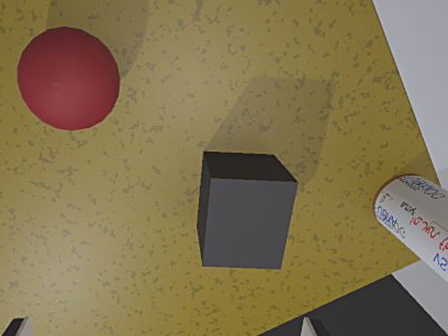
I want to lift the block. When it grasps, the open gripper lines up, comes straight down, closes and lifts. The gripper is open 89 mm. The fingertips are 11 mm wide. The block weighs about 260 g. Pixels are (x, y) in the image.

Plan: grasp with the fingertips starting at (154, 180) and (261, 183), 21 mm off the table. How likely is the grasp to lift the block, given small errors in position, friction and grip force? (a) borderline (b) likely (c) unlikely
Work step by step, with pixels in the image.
Way in: a finger hits the block at (278, 199).
Answer: c
